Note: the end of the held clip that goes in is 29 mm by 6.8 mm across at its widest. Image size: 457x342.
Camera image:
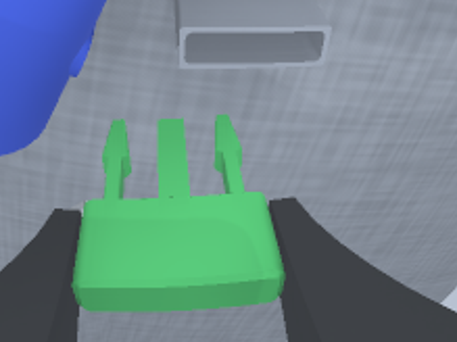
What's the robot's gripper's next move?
Swing the held clip's back end 4 degrees farther from the camera, pivoting on its leading end. Twist it 4 degrees clockwise, as seen from its back end. Move the held clip 21.0 mm right and 17.7 mm closer to the camera. Then push it straight in.

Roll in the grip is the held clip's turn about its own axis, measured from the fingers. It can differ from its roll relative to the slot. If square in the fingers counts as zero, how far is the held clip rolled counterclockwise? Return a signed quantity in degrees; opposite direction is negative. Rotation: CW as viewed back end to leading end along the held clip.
0
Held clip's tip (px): (170, 129)
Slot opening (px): (255, 48)
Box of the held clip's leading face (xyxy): [112, 113, 228, 142]
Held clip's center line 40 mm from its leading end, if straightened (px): (176, 278)
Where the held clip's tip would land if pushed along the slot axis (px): (170, 124)
